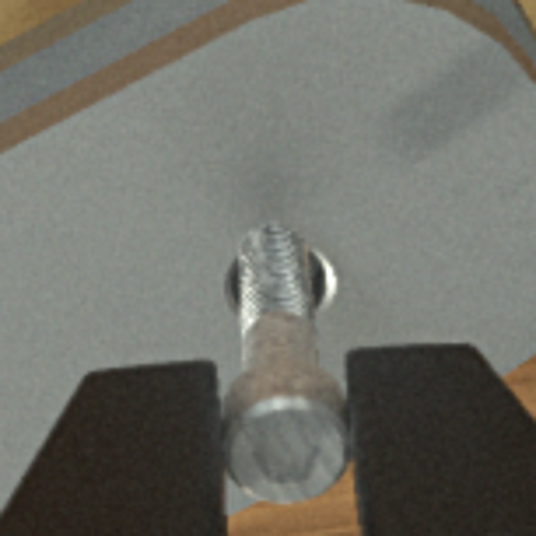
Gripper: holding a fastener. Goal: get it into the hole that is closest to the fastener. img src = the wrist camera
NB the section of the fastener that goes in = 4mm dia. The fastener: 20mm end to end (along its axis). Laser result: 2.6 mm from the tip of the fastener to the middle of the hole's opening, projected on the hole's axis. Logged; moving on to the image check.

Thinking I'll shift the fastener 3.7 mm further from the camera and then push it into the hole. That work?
Yes. It's already straight, so go ahead.
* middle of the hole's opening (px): (279,286)
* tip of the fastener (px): (273,252)
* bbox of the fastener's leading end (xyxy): [236, 220, 309, 283]
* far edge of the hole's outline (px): (282,327)
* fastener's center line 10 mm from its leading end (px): (279,347)
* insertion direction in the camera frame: [-0.10, -0.49, 0.87]
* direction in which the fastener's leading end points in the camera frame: [-0.10, -0.49, 0.87]
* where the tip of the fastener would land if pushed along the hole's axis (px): (271,229)
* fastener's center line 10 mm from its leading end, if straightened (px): (279,347)
